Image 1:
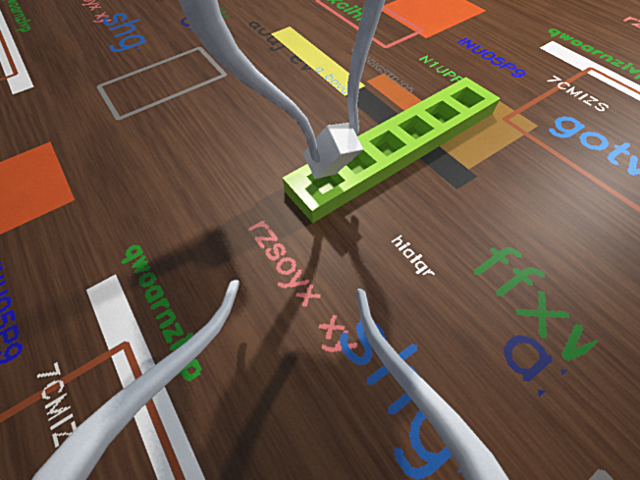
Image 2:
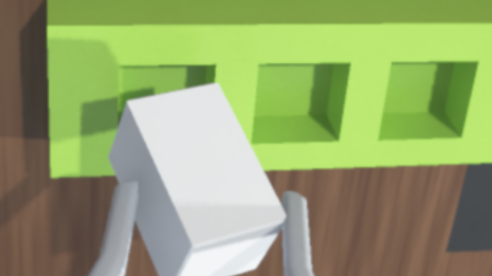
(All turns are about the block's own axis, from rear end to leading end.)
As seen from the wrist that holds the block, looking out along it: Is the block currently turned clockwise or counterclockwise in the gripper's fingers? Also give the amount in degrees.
14.6 degrees clockwise
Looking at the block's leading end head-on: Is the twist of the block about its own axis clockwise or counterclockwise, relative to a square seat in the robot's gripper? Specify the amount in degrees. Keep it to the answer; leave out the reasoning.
14.6 degrees counterclockwise
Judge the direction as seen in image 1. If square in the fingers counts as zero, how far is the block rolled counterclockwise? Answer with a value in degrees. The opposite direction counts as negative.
-14.6
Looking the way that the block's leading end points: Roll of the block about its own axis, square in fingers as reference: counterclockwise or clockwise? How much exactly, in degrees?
14.6 degrees clockwise
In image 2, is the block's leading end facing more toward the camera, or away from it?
Away
